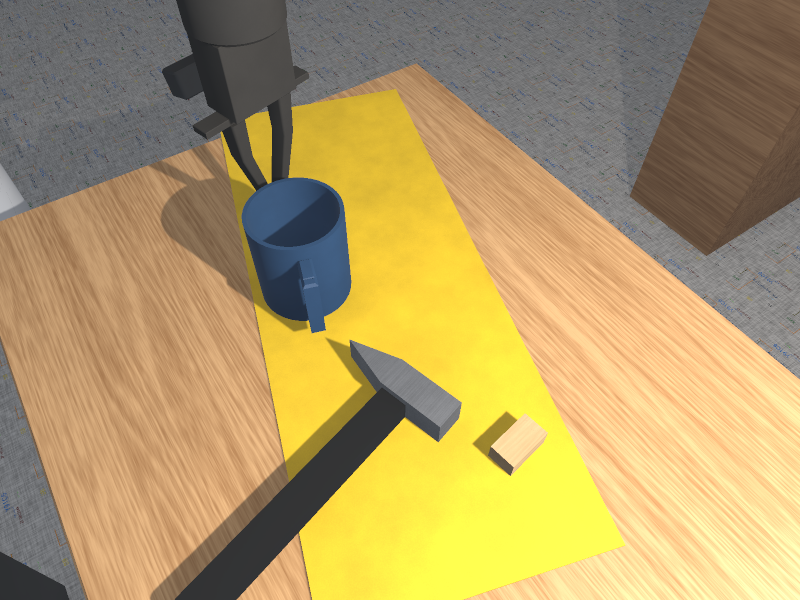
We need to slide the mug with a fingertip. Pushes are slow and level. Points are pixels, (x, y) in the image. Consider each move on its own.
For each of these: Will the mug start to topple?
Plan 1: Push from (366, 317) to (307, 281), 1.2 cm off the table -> No.
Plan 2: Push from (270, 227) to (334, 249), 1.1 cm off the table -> No.
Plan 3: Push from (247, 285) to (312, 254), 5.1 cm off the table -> No.
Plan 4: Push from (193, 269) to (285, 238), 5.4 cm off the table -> No.
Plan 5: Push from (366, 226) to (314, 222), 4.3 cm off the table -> No.
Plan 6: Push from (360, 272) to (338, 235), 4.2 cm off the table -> No.
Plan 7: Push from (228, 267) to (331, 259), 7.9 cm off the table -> No.
